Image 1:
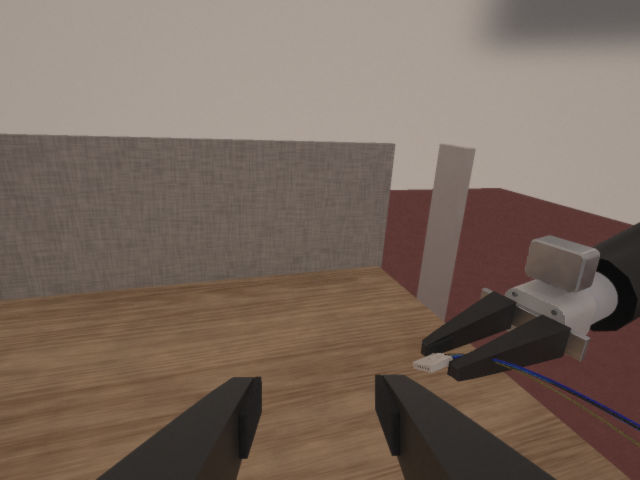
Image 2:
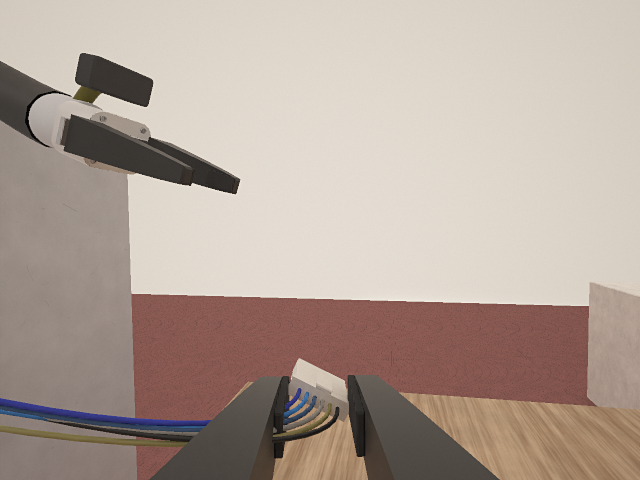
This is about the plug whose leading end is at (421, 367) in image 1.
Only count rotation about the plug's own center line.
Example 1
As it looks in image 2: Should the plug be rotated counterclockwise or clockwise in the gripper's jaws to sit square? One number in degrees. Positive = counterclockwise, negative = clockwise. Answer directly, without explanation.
27
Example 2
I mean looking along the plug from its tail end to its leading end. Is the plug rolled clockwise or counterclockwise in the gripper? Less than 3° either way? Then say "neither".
Clockwise
